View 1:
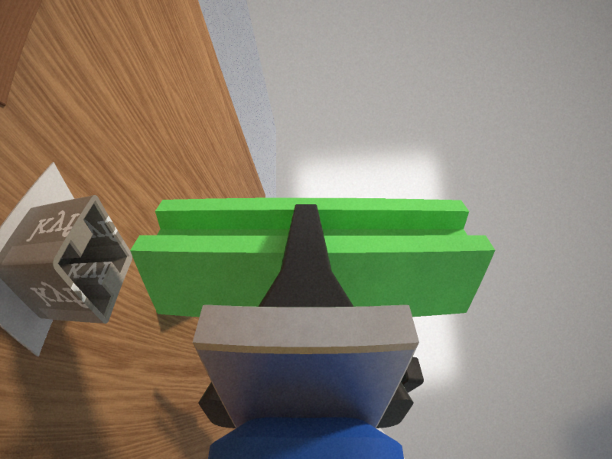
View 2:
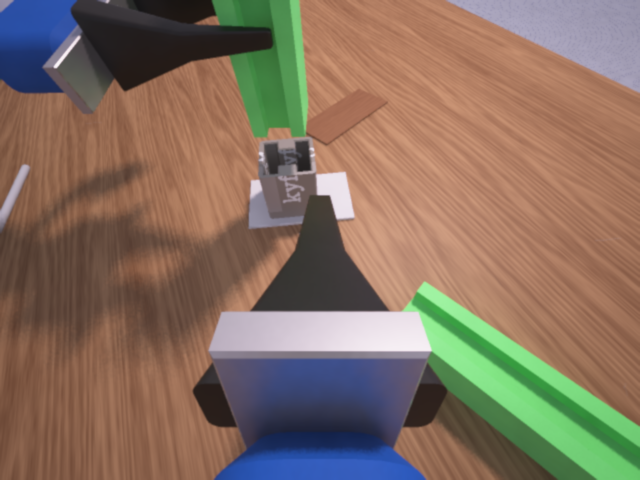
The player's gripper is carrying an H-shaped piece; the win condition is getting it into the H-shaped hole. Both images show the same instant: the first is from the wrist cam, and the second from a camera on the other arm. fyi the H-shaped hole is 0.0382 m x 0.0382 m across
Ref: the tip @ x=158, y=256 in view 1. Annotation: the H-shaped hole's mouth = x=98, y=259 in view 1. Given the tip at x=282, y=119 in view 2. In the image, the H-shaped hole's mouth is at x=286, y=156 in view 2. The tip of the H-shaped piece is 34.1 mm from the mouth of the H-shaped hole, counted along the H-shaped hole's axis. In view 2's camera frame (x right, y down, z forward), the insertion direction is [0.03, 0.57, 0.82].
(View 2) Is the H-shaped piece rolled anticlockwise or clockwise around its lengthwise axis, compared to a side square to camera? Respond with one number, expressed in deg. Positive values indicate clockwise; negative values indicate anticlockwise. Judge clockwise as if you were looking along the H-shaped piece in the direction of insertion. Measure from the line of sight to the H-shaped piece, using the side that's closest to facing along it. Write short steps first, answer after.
Across its tip, its midline runs from x=257, y=119 to x=306, y=119
Square to the camera, that would run from x=257, y=123 to x=306, y=115
So it's rolled about 13° clockwise
Answer: 13
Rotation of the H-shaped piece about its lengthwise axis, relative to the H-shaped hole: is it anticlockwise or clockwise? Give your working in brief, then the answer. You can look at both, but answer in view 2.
Across its tip, its midline runs from x=257, y=119 to x=306, y=119
Matched to the H-shaped hole, that would run from x=257, y=122 to x=306, y=117
So it's rolled about 8° clockwise
Answer: clockwise
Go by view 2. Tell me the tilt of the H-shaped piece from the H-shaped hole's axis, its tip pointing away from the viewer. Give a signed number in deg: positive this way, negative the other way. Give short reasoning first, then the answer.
If it were straight, the H-shaped piece would be seen about 57° from end-on
It's seen about 52° from end-on
Its back end leans 57 - 52 = 5° toward the viewer, so its tip points away from the viewer
Answer: 5
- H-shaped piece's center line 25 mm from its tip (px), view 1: x=212, y=257
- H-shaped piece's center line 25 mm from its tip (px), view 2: x=276, y=87
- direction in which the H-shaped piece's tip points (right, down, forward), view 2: [0.04, 0.48, 0.88]
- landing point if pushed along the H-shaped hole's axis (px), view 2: x=287, y=157
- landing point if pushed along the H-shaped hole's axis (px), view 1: x=100, y=259
